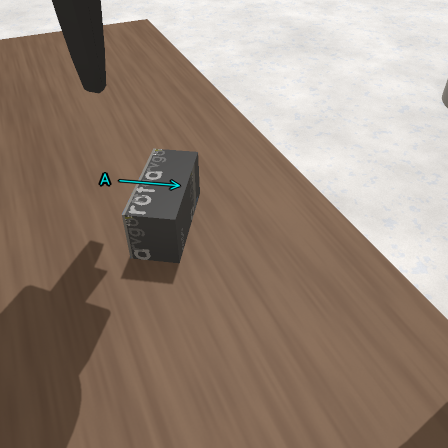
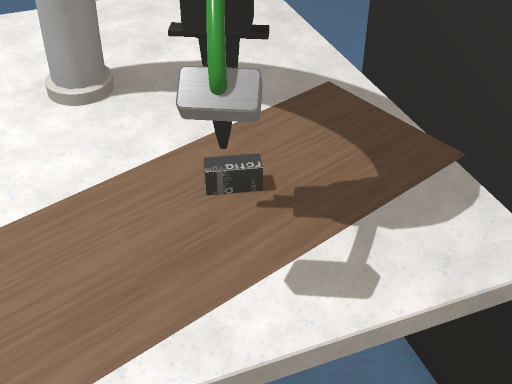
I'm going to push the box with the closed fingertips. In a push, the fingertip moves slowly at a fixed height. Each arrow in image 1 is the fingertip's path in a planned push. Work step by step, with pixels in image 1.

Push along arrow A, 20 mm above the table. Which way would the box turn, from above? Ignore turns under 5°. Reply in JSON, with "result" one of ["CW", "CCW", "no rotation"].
Center of mass: (165, 202)
Path: (119, 180) to (179, 185)
Looking along the push, its line passes 11 mm left of the center of mass.
Pushing on the left turns it clockwise.
Answer: {"result": "CW"}
